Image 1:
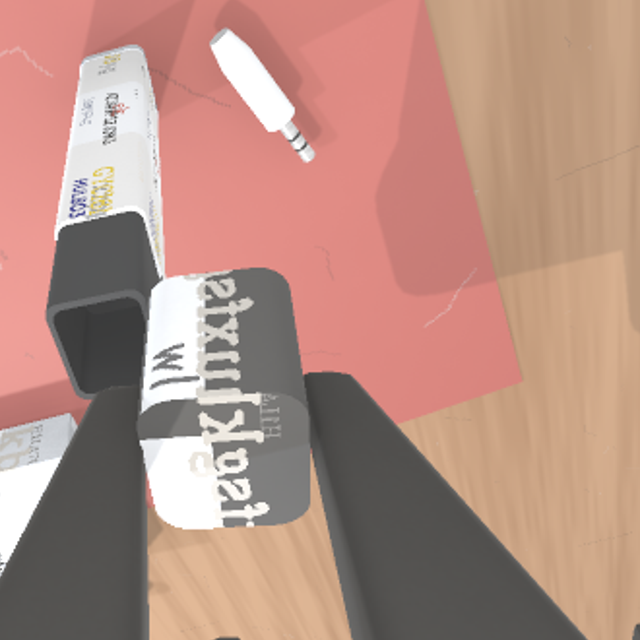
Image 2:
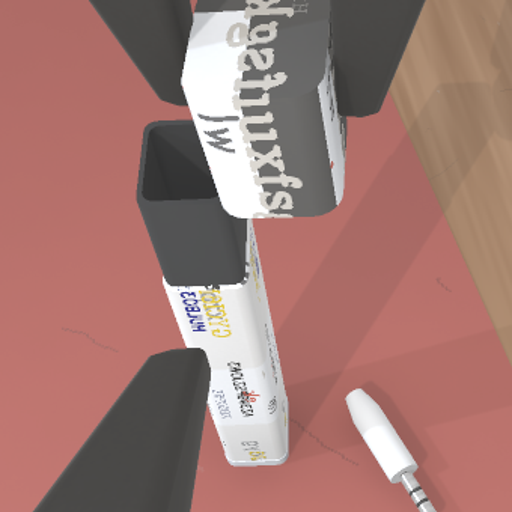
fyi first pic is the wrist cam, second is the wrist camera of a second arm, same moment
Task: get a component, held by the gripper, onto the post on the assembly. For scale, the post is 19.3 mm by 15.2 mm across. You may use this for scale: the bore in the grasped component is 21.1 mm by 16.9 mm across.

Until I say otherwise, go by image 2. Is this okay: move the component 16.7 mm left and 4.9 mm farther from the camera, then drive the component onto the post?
Not yet. Tilt the component's rear end 3.6° right, pivoting on its leading end. Twist it 4.1° counterclockwise, as seen from its rear end. Then make that move, and slide it straight on.
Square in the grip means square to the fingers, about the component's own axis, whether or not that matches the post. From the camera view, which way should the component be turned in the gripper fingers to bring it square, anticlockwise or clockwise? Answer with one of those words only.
clockwise
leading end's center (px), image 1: [222, 339]
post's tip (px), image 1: [108, 348]
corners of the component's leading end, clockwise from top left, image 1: [143, 278], [289, 262], [294, 393], [167, 403]
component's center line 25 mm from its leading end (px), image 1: [226, 463]
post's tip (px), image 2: [184, 161]
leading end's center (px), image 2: [285, 161]
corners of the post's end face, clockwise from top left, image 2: [144, 121], [230, 117], [226, 203], [134, 207]
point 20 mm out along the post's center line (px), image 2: [158, 68]
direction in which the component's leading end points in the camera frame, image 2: [0.10, 0.49, 0.86]
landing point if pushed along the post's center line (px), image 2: [286, 164]
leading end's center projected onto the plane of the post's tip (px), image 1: [222, 335]
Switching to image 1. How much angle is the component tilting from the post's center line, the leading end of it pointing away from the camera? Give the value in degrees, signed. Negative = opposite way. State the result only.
-0.7
